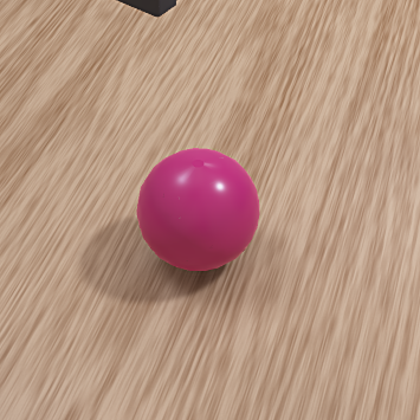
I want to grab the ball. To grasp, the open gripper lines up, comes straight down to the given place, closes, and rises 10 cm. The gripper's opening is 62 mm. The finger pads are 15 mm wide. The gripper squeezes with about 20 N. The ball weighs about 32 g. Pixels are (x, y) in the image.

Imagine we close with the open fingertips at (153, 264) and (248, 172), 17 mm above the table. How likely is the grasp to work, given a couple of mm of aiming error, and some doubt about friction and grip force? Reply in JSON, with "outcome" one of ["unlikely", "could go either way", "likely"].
{"outcome": "likely"}
